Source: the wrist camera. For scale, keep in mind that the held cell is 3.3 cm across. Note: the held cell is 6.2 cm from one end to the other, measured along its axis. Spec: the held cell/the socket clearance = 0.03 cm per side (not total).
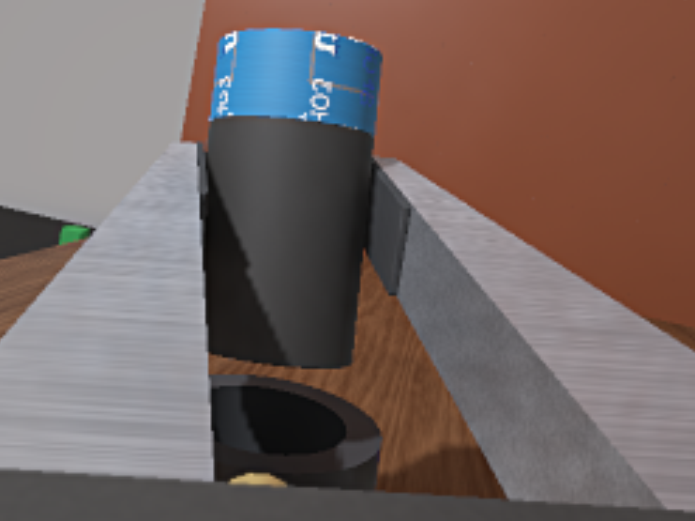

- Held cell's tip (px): [267, 353]
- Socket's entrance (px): [263, 417]
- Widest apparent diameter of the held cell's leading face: 169 px
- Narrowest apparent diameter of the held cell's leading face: 24 px
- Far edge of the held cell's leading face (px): [268, 342]
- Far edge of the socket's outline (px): [266, 387]
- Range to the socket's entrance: 17.6 cm
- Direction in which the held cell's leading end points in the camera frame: [-0.12, 0.99, -0.08]
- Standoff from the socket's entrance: 15 mm
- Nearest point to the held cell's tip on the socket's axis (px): [271, 346]
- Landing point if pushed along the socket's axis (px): [259, 425]
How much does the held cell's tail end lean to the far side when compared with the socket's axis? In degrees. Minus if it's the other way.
10
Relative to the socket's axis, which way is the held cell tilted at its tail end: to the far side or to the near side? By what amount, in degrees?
10 deg to the far side
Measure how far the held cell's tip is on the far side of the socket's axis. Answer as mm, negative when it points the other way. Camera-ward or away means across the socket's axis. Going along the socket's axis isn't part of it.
-4
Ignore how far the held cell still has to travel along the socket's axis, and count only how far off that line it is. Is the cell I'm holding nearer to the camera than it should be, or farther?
It's nearer than it should be.
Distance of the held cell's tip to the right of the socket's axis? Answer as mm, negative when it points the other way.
-1
